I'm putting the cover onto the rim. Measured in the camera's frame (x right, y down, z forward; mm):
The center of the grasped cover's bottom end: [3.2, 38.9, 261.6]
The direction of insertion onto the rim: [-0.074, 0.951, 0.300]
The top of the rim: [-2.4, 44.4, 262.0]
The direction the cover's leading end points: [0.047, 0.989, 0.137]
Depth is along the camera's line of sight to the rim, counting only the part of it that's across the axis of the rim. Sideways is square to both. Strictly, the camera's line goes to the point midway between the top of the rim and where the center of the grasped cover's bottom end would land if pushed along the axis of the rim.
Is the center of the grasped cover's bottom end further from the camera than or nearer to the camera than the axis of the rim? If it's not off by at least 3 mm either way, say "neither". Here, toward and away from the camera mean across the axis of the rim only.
neither
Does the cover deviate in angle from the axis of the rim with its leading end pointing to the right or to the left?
Right
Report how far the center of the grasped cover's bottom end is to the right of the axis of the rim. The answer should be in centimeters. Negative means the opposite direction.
0.5
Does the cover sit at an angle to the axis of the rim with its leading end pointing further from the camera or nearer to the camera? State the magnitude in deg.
9° nearer
